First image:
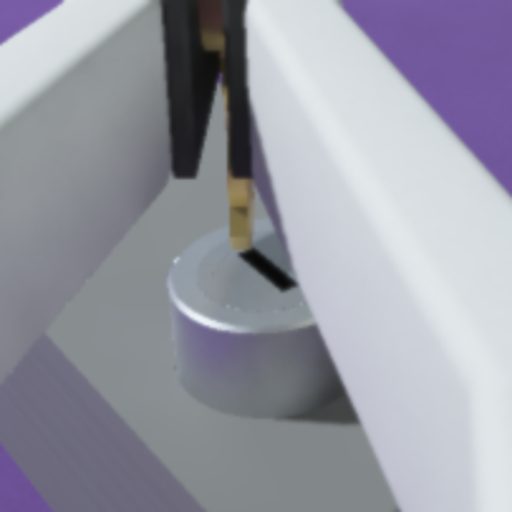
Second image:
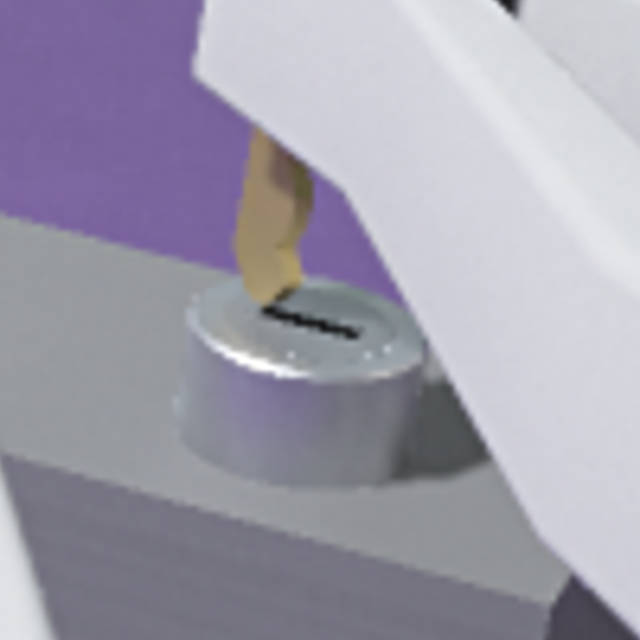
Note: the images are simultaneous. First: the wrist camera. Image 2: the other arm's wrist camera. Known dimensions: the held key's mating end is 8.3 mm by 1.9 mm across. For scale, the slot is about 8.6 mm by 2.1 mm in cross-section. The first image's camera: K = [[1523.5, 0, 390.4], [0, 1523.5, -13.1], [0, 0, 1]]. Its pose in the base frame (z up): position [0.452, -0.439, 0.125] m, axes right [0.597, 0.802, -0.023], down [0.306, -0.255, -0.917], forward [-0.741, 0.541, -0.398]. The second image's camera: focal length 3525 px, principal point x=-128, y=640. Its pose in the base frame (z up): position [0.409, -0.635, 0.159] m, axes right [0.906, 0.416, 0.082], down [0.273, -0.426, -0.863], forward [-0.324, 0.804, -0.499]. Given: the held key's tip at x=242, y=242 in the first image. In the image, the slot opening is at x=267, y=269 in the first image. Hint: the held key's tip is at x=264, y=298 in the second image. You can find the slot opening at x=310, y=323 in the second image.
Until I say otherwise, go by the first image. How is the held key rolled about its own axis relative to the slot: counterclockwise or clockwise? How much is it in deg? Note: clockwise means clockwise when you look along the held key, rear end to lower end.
37° clockwise
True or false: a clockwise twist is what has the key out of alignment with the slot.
True
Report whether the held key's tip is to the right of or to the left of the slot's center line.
Left
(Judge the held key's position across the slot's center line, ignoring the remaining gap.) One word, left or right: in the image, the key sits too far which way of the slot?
left
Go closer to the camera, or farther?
Closer.
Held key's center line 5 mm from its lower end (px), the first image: x=240, y=200
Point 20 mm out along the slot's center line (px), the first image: x=256, y=92
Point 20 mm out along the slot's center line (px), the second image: x=345, y=97
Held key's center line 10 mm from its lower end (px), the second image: x=284, y=187
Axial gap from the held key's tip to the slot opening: 1.3 mm
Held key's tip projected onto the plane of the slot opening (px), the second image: x=261, y=312
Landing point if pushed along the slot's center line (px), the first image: x=243, y=252
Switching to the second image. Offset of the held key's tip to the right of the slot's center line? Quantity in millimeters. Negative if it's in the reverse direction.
-4.1
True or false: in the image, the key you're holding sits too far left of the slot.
True
